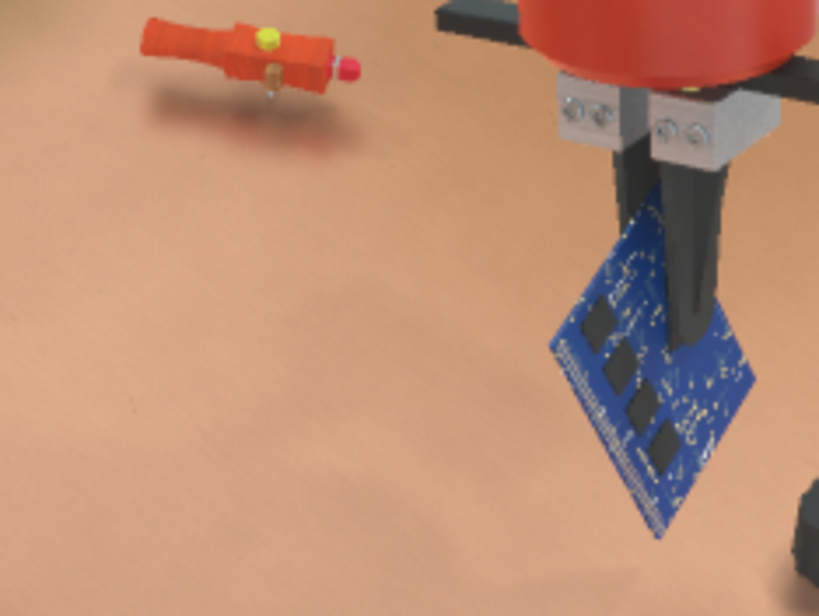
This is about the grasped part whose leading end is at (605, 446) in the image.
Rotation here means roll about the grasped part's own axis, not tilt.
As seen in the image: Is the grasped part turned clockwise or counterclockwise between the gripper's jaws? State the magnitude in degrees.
11° counterclockwise
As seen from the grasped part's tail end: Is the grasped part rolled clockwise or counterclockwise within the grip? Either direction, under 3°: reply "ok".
clockwise
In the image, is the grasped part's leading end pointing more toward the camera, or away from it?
toward
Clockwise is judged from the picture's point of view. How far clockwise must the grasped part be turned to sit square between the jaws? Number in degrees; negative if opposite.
11
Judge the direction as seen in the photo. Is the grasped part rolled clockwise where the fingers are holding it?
no
